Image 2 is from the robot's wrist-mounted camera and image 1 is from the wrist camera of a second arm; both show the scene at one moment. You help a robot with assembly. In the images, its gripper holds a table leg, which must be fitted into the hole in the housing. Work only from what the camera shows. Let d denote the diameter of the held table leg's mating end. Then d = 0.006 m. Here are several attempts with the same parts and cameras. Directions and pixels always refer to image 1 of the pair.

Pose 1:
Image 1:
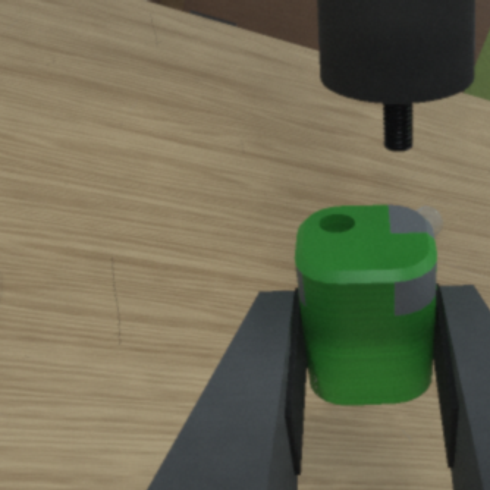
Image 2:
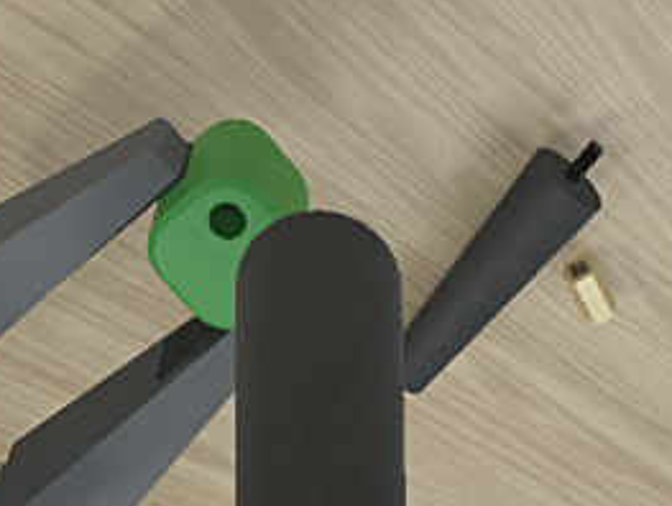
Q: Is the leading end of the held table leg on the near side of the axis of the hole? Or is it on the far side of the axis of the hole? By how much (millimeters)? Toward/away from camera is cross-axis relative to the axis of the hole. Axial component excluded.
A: 11.4 mm to the far side
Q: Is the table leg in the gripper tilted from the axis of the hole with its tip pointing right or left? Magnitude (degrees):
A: 1 degree right
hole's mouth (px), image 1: (336, 223)

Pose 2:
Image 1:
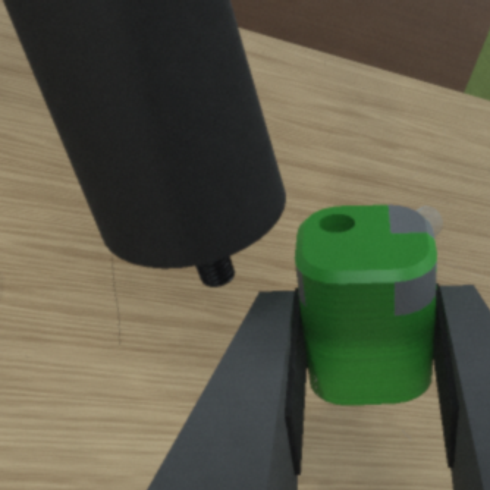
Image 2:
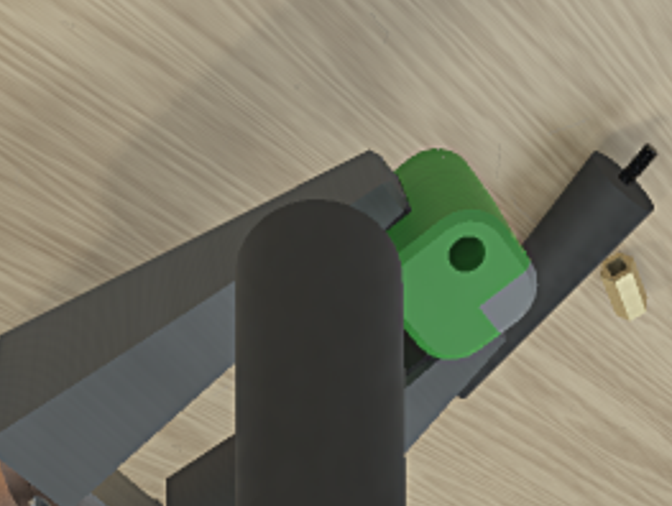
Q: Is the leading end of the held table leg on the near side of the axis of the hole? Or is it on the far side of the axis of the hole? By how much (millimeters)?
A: 16.7 mm to the near side
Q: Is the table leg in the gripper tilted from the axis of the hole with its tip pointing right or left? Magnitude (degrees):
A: 5 degrees right
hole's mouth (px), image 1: (336, 223)

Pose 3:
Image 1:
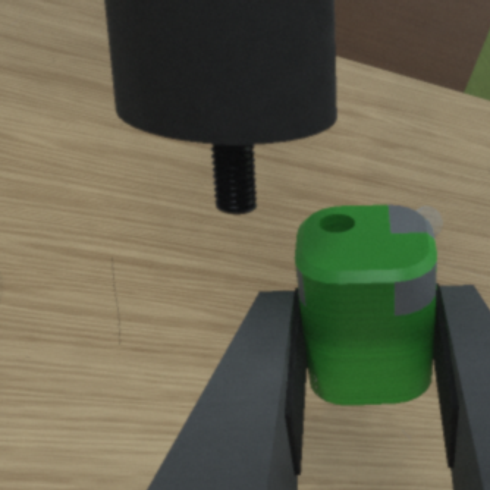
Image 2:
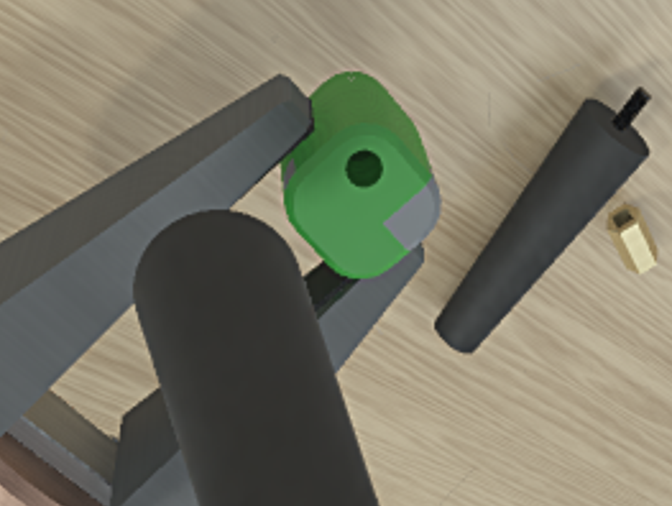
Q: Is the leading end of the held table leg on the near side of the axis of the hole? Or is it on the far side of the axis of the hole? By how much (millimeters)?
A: 26.0 mm to the near side
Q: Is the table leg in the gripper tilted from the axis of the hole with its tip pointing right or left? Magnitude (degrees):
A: 6 degrees left
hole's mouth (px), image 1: (336, 223)

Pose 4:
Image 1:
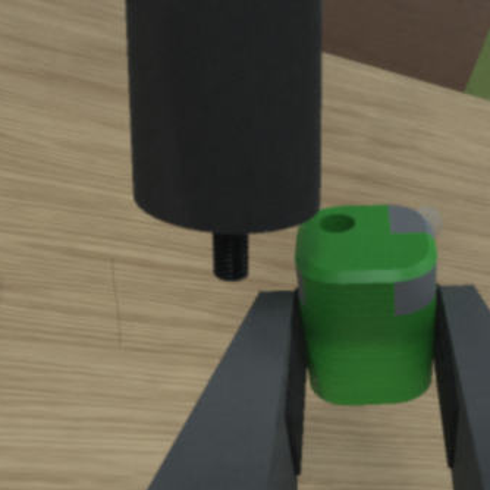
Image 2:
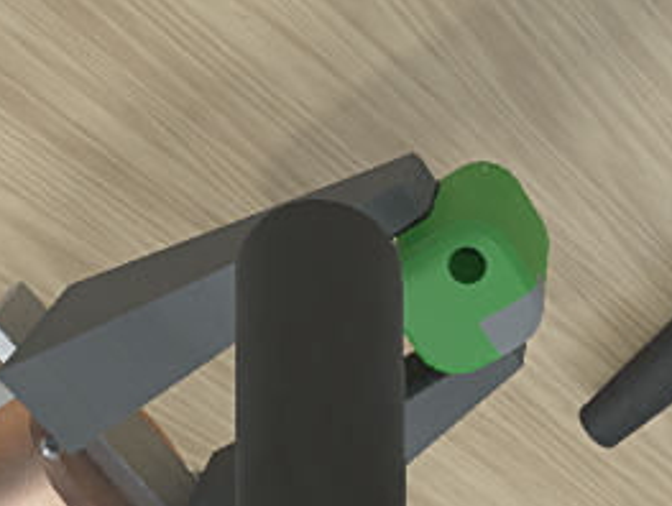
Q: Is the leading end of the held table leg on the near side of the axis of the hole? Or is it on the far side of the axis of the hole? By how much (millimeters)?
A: 17.6 mm to the near side
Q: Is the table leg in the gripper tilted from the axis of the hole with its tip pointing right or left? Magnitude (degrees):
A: 8 degrees left
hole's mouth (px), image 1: (336, 223)
